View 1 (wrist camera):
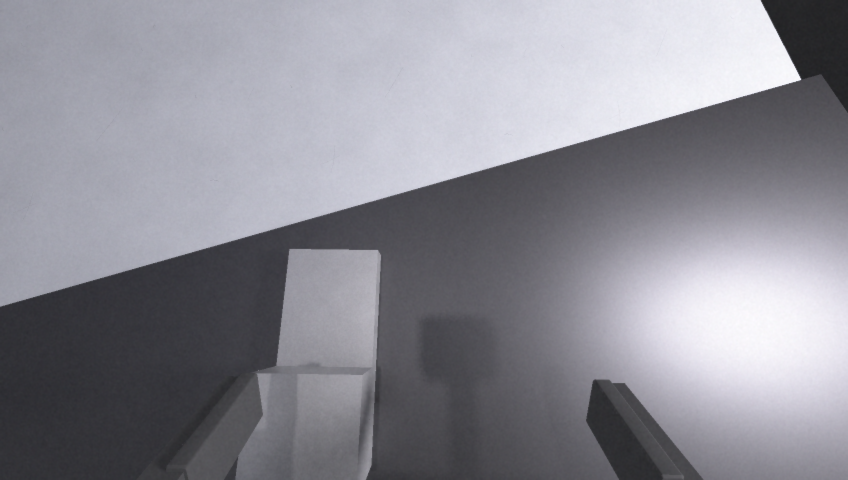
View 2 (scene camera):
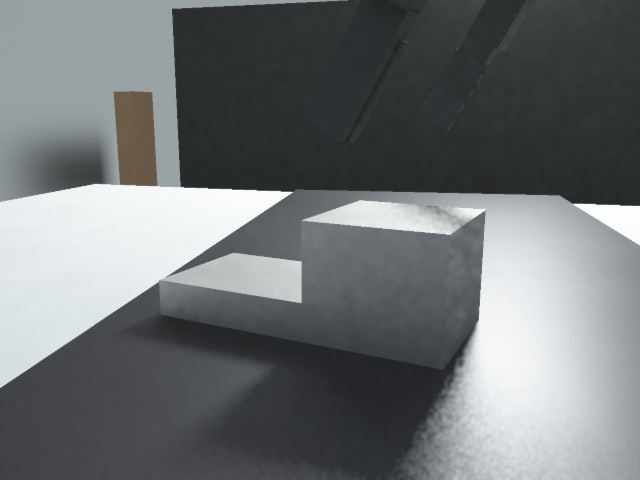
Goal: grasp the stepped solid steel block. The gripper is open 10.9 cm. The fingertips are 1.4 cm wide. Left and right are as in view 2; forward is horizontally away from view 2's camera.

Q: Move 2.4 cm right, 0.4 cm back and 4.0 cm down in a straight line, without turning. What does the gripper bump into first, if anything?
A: The stepped solid steel block
